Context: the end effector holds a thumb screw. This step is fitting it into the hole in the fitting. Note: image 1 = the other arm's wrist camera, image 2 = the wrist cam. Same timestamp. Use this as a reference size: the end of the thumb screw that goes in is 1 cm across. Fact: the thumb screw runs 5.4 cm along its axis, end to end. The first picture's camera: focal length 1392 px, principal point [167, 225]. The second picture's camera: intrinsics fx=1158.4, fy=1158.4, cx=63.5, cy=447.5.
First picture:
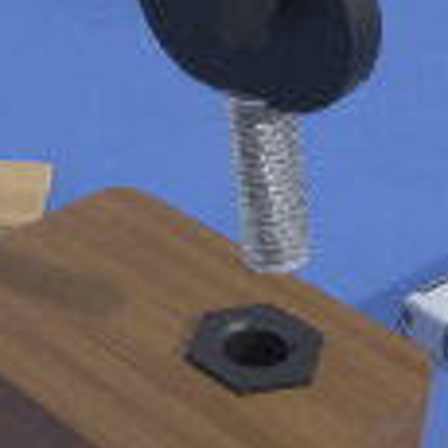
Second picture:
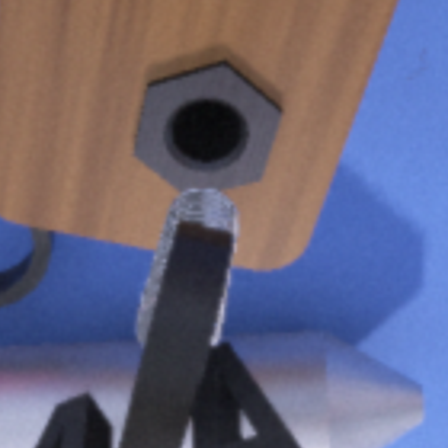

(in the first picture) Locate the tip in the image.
[277, 255]
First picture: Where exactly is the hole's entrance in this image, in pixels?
[255, 343]
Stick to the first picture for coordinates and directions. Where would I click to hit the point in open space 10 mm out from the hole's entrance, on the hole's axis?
[259, 290]
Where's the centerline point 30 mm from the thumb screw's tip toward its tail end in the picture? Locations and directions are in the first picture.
[258, 71]
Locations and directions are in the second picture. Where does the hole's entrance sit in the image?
[206, 135]
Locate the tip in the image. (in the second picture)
[203, 218]
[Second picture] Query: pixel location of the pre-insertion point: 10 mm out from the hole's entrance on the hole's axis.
[202, 175]
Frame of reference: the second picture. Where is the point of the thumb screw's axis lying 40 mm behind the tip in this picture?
[161, 393]
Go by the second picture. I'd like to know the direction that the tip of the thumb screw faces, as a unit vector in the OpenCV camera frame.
[0.20, -0.62, 0.75]
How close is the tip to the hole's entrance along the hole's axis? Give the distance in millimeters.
17.0 mm
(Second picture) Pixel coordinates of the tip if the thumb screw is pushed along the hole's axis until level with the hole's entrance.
[208, 149]
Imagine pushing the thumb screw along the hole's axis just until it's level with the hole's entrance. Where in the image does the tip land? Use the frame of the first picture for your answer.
[270, 347]
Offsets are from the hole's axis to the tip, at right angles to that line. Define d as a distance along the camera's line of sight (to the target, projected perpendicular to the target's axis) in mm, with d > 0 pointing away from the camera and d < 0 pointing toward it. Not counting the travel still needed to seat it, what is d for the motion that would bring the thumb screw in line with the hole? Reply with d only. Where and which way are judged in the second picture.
-2.3
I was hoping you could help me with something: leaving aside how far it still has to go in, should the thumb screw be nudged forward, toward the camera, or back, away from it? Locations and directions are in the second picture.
forward
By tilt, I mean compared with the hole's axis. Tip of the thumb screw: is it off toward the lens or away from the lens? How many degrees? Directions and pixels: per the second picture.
Away from the lens, 7°
